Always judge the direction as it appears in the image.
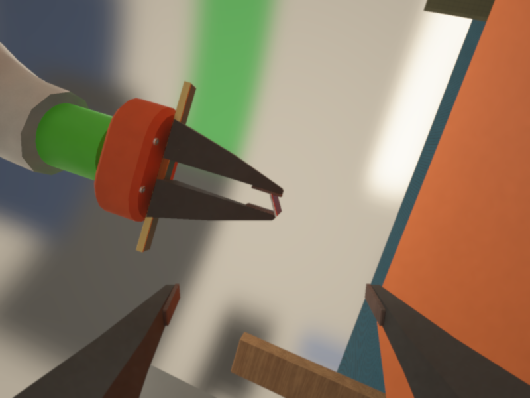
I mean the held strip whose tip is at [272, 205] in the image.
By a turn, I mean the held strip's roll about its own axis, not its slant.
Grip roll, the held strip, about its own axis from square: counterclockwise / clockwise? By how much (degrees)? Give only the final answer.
counterclockwise, 32 degrees
